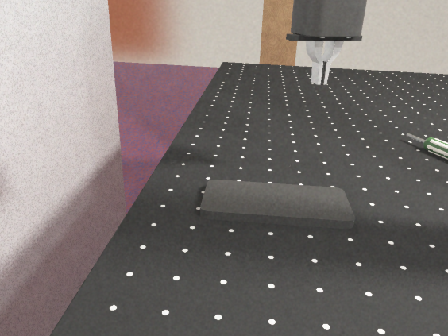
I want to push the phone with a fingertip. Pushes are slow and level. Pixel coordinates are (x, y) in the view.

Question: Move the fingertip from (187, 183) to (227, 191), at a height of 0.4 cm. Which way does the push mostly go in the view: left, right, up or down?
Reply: right

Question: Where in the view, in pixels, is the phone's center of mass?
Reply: (275, 202)

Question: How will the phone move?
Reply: It slides along with almost no turn.
